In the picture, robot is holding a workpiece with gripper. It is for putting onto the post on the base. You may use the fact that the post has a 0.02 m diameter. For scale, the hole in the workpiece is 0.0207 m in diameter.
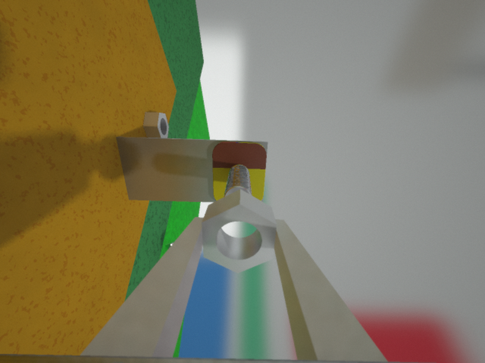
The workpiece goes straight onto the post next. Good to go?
Not yet. Shift the workpiece 1.4 mm left and 2.0 mm farther from the camera. Then guide it straight on.

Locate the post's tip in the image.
(237, 199)

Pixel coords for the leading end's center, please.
(239, 221)

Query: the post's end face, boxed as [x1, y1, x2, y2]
[224, 187, 251, 211]

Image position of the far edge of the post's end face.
(237, 211)

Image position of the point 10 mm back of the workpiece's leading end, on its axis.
(239, 232)

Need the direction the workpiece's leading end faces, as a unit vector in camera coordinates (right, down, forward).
[0.00, -0.37, 0.93]

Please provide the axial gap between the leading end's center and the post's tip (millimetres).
31.2

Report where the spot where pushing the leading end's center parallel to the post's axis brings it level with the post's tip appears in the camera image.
(240, 197)

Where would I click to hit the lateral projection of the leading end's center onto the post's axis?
(236, 224)

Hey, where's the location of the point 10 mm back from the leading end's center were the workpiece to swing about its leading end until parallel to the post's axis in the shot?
(239, 232)
